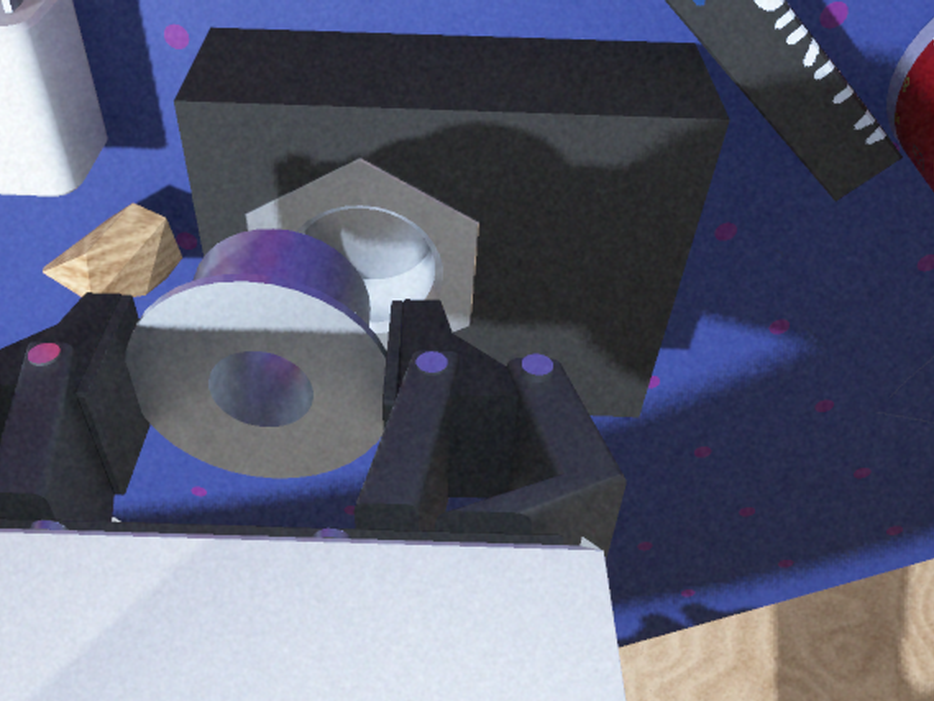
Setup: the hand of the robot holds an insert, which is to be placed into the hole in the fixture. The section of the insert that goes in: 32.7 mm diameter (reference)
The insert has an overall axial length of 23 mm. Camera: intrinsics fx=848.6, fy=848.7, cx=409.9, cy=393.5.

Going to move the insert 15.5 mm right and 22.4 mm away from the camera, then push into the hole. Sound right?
Yes. It's already straight, so go ahead.
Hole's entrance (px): x=363, y=273
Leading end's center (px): x=282, y=304
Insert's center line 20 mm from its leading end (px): x=264, y=378
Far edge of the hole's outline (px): x=352, y=326
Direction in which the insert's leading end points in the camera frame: [0.04, -0.69, 0.72]
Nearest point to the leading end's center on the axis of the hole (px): x=346, y=401
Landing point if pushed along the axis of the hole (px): x=310, y=180
